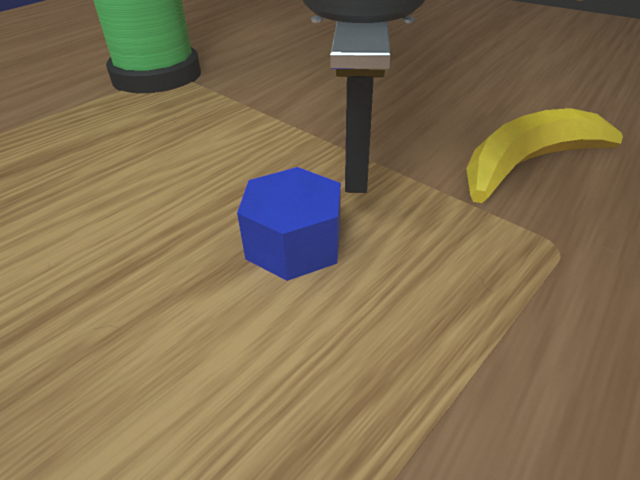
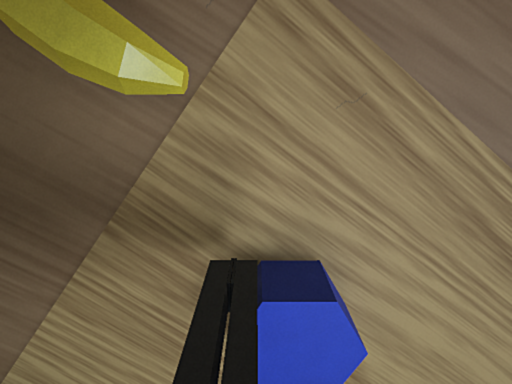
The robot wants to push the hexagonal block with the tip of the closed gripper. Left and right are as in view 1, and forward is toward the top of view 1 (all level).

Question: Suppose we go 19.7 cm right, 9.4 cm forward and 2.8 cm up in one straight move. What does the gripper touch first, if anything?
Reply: Nothing
